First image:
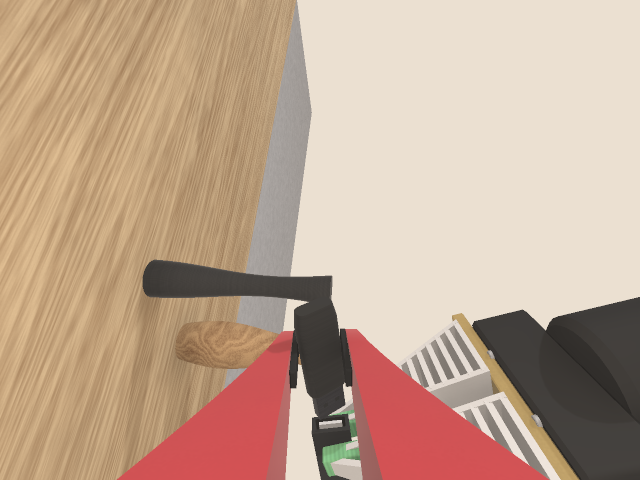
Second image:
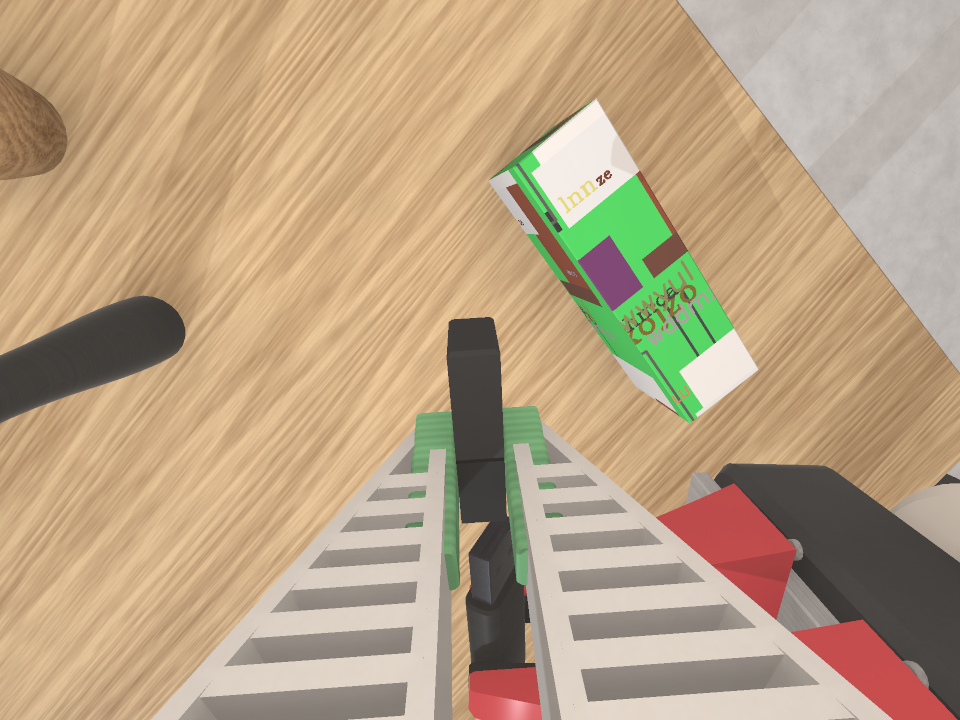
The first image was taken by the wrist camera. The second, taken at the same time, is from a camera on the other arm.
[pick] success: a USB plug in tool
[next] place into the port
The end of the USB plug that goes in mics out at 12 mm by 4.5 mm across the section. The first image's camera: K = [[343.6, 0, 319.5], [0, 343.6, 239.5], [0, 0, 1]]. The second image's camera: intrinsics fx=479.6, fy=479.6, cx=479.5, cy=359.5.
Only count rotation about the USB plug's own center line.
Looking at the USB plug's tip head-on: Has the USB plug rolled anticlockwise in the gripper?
No

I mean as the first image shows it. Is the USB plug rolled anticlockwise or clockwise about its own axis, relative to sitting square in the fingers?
Anticlockwise

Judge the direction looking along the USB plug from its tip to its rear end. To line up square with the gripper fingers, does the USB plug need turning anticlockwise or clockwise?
Anticlockwise
